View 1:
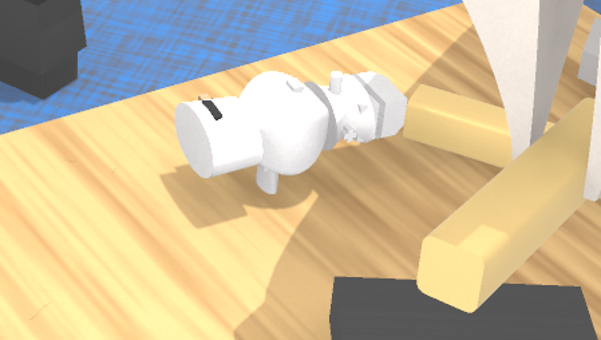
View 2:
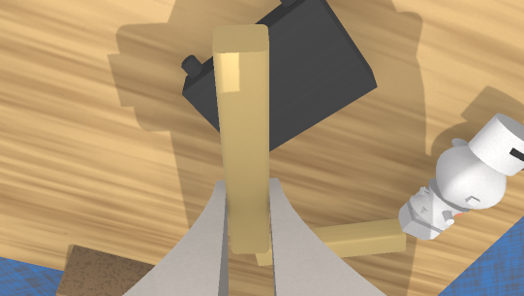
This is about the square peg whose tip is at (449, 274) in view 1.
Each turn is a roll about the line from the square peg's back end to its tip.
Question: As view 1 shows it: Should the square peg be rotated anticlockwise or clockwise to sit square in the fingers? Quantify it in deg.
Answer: 0°
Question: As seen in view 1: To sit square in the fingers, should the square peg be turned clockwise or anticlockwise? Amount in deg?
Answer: 0°
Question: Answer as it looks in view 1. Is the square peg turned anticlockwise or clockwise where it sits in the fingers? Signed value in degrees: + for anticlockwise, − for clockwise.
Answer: 0
